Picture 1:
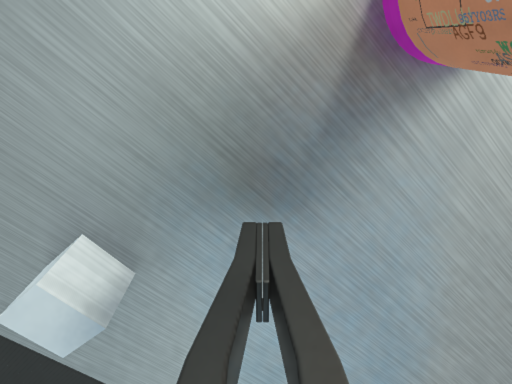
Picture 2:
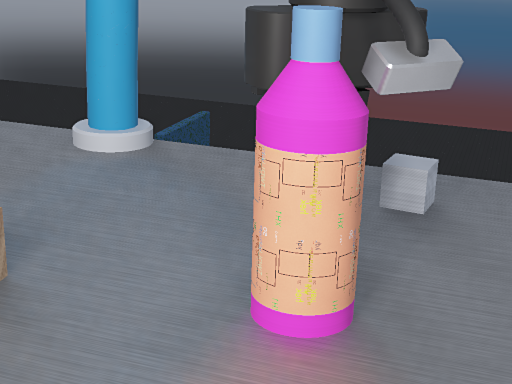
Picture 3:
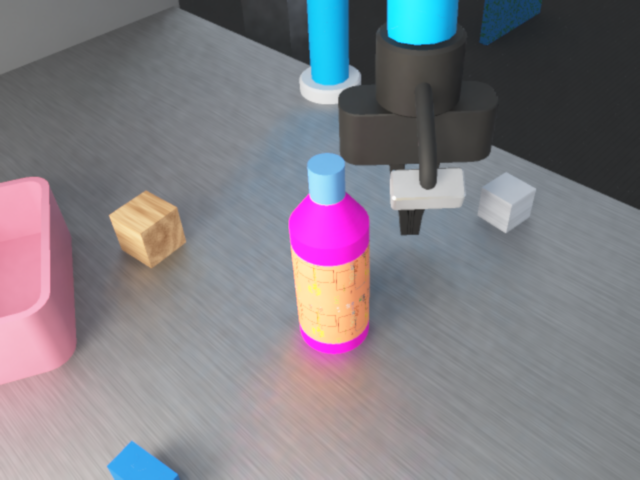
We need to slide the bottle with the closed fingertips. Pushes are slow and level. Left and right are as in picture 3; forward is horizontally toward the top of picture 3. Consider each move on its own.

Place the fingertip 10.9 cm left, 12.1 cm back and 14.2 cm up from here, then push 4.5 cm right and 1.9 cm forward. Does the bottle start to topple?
Yes.

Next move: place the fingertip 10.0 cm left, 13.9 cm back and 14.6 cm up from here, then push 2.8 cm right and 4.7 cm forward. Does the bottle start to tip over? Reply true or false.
true
